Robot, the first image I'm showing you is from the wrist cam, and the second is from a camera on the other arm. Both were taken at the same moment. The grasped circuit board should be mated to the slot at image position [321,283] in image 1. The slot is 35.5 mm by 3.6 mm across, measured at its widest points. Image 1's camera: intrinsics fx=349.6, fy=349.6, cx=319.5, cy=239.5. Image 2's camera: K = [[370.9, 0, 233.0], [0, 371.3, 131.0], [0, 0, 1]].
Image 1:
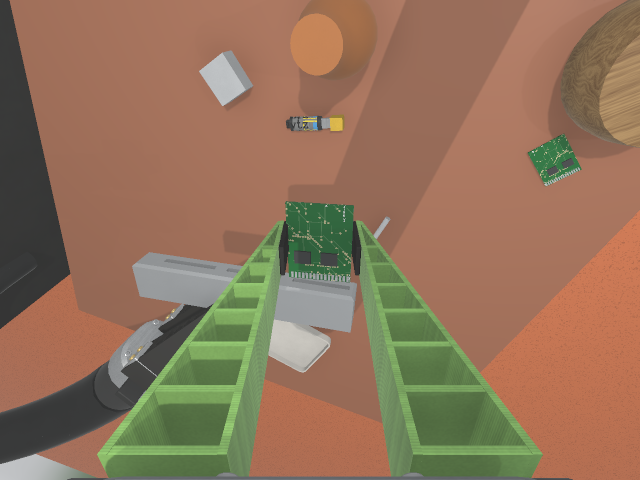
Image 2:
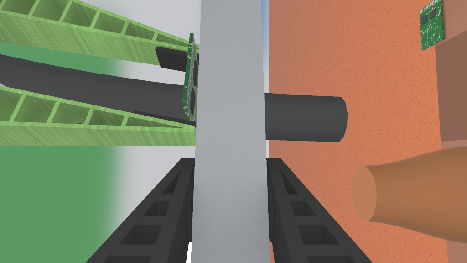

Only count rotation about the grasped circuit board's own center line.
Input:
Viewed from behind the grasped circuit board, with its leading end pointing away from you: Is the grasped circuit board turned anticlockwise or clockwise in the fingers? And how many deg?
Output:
clockwise, 9°
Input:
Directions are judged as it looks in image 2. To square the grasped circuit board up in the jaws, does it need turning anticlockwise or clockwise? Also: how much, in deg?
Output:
clockwise, 9°
